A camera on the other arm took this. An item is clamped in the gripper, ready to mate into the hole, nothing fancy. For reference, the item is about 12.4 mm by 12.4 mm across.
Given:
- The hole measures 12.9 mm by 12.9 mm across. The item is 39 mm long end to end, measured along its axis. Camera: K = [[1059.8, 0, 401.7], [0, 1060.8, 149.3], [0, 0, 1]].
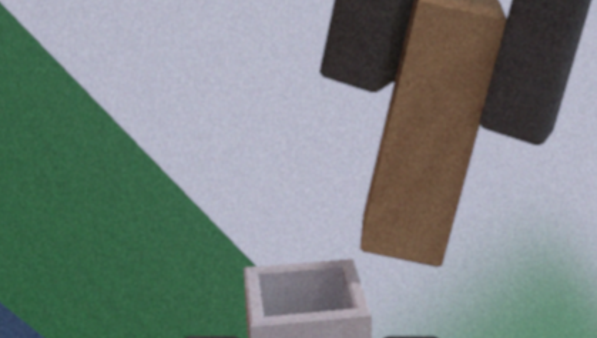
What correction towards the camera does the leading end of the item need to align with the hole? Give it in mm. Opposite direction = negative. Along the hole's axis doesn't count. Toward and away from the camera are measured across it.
+6.8

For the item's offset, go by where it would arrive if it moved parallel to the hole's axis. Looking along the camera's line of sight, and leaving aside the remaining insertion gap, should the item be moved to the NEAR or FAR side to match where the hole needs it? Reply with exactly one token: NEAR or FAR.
NEAR

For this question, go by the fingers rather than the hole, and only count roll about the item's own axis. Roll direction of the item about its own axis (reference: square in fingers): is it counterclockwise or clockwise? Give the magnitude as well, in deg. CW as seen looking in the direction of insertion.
18° counterclockwise

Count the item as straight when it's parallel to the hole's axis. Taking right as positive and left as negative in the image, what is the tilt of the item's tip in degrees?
-13°

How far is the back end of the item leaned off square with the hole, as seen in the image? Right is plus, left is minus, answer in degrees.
13°

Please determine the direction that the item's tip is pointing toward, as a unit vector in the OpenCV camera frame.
[-0.22, 0.92, 0.33]

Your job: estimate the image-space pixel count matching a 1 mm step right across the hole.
6.8

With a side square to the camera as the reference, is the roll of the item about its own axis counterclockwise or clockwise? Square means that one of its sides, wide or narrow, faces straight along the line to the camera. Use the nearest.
Counterclockwise

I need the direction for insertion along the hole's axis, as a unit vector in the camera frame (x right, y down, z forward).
[-0.01, 0.93, 0.38]

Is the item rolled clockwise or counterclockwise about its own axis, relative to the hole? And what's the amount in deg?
11° clockwise

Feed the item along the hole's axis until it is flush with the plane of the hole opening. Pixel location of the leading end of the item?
(399, 265)

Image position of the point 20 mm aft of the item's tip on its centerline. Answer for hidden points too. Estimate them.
(430, 122)

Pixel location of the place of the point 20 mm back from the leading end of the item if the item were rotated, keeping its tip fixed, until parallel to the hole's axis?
(401, 120)

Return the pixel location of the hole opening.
(305, 288)

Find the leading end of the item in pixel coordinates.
(400, 243)

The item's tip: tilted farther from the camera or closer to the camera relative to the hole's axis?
Closer

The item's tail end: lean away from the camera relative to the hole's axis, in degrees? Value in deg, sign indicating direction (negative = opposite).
+2

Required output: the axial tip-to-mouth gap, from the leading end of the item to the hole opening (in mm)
3.7

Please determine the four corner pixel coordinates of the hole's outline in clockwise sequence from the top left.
(257, 271), (342, 264), (355, 307), (263, 315)
